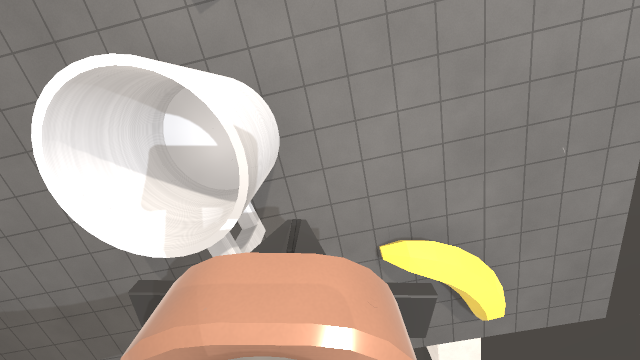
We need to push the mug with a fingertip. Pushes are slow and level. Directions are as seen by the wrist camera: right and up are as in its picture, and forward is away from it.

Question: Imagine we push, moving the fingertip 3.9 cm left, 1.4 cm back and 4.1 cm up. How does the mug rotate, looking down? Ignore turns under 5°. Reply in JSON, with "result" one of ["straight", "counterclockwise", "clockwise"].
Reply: {"result": "counterclockwise"}
